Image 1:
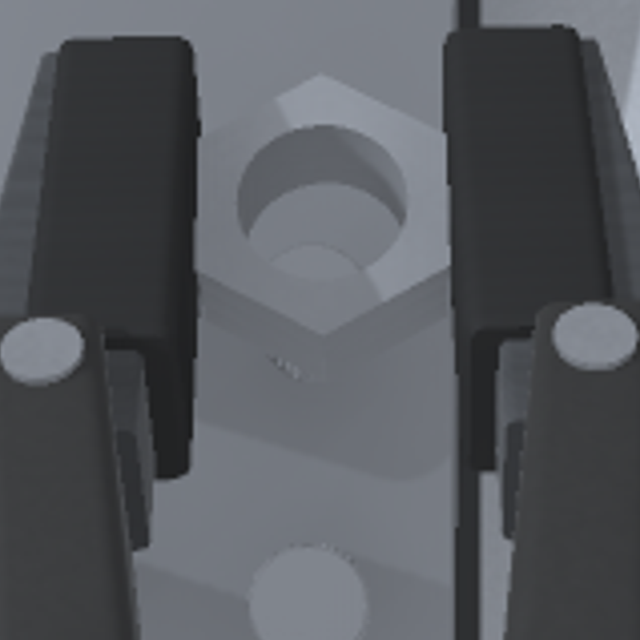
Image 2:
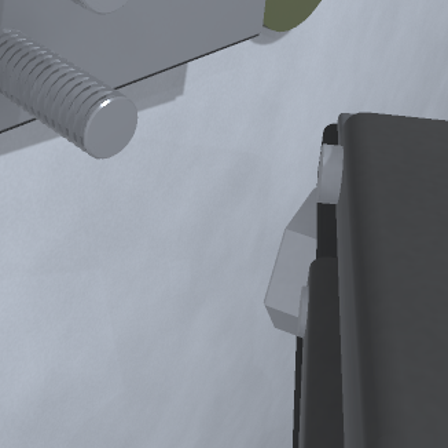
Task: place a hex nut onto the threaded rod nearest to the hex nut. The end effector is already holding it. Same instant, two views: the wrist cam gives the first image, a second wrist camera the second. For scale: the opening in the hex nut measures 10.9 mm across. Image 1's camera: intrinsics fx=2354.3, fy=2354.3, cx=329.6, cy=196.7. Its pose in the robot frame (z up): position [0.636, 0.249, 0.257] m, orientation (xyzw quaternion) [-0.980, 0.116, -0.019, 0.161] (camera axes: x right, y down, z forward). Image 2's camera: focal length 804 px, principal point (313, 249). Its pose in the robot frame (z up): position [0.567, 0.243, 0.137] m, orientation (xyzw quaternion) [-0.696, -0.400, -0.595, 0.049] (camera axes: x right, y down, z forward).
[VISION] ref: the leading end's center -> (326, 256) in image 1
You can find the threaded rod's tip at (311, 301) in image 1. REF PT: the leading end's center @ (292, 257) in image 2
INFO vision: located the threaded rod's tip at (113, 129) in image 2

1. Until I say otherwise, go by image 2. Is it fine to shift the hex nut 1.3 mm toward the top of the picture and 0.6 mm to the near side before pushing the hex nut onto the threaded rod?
No. Tilt the hex nut's back end 13° toward the bottom of the picture and 11° to the near side, pivoting on its leading end. Then make that move, and guide it straight on.
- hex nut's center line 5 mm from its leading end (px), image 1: (323, 224)
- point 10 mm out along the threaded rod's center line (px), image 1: (310, 287)
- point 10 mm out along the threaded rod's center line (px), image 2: (161, 160)
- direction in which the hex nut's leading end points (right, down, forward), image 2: [-0.92, -0.32, 0.21]
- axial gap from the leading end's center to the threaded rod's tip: 34.2 mm
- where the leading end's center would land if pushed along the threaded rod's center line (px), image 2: (110, 137)
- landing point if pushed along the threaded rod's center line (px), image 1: (327, 307)

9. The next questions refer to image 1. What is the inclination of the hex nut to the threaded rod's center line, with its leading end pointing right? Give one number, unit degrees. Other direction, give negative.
+1

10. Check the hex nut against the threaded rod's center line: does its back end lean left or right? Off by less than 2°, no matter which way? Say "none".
none
